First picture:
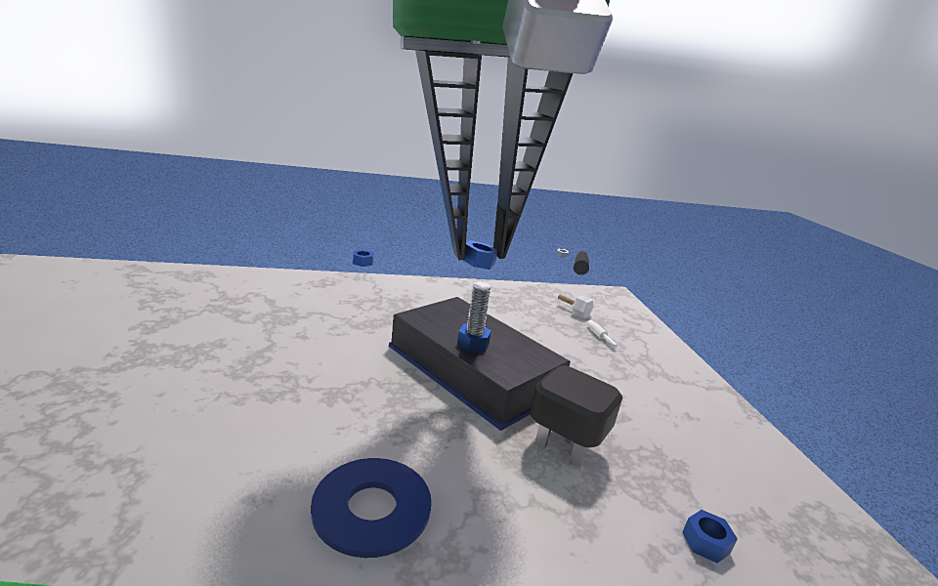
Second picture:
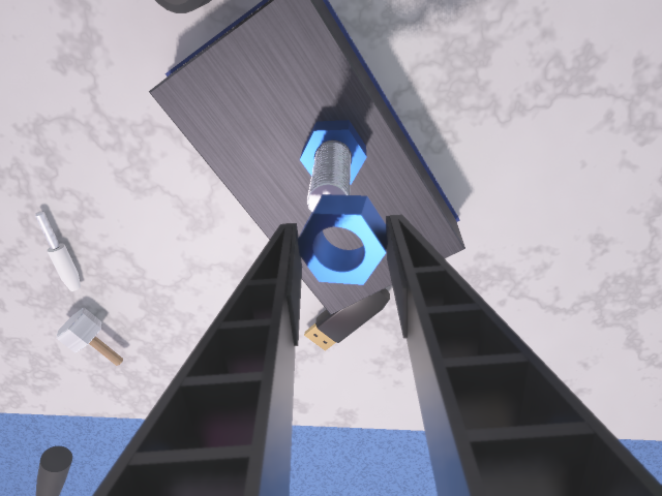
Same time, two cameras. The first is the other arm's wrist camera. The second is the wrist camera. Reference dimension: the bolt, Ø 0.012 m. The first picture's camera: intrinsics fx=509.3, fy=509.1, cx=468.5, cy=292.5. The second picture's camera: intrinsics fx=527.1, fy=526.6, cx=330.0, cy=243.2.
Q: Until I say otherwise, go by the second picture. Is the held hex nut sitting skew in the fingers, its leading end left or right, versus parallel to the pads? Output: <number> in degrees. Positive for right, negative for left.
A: 13
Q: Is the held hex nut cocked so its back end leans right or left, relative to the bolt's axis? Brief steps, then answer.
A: Leading end at [346, 228]
10 mm back along its center line: [339, 249]
If it were straight, that would be at [345, 249]
The difference has a component of 6.5 px left
At about 4.23 px/mm, that's 6.5 / 4.23 = 1.5 mm
Its back end leans asin(1.5 / 10) = 9° that way, so its leading end points right
So: Left
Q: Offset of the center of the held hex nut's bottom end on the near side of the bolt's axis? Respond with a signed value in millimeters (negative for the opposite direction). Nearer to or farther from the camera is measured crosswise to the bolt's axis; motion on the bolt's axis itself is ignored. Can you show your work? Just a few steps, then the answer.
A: The second picture: leading end at [346, 228], bolt at [328, 202]
The first picture: leading end at [477, 262], bolt at [482, 285]
Let g be the gap along the axis, d the offset away from the second picture's camera, and s the offset to the right in the second picture
s ≈ 5.3 mm
In the second picture it looks 6.1 mm out along the axis: 0.45 g + 0.89 d - 0.04 s = 6.1
In the first picture it looks 13.5 mm out along the axis: 0.92 g + 0.38 d - 0.08 s = 13.5
Solving: g = 15.4 mm, d = -0.7 mm
So: 0.7
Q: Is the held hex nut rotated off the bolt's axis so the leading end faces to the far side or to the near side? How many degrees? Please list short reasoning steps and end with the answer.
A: Leading end at [346, 228]
10 mm back along its center line: [339, 249]
If it were straight, that would be at [345, 249]
The difference has a component of 1.0 px to the far side
At about 3.6 px/mm, that's 1.0 / 3.6 = 0.3 mm
Its back end leans asin(0.3 / 10) = 2° that way, so its leading end points to the near side
So: 2 deg to the near side
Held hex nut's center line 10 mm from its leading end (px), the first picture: [482, 247]
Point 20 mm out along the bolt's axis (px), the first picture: [486, 255]
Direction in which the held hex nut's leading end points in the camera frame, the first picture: [-0.28, 0.90, 0.35]
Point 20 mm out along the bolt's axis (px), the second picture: [324, 238]
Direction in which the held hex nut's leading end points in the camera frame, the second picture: [0.20, -0.52, 0.83]
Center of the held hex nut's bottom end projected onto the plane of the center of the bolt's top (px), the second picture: [347, 201]
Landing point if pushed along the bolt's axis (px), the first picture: [474, 285]
